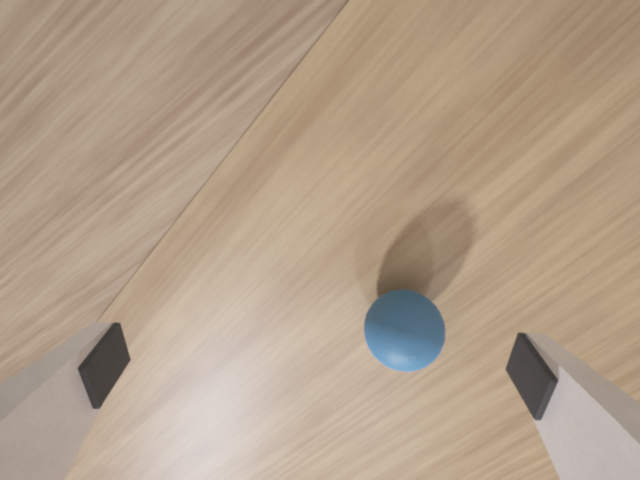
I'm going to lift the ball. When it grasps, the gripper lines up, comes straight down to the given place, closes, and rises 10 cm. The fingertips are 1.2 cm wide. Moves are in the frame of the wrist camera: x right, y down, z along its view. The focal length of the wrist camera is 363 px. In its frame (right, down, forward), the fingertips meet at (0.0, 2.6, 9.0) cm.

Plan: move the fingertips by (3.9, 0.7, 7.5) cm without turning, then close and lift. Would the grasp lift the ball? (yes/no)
yes
